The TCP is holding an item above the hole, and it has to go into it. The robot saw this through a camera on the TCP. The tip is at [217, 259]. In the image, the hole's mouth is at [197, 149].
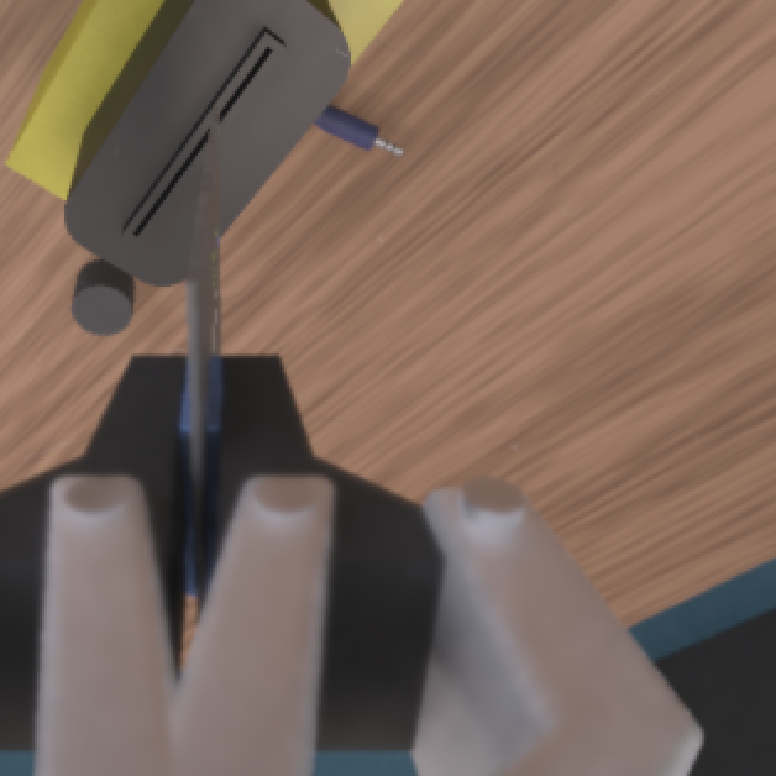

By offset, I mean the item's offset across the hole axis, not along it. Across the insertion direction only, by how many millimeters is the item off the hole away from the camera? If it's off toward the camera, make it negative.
+1 mm
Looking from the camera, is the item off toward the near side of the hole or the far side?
Far side
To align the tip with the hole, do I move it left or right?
Left
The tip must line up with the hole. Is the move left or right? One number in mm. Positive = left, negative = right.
3
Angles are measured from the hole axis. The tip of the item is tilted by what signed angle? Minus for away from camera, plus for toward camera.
-13°
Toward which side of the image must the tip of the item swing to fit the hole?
Left
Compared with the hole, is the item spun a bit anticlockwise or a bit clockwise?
anticlockwise
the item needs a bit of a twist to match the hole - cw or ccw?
cw
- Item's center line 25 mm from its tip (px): [214, 310]
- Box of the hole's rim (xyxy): [134, 49, 270, 234]
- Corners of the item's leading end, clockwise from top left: [213, 115], [218, 115], [221, 381], [217, 381]
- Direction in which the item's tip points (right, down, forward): [0.00, -0.49, 0.87]
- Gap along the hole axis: 47 mm
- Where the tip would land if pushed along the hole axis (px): [212, 153]
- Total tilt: 13°
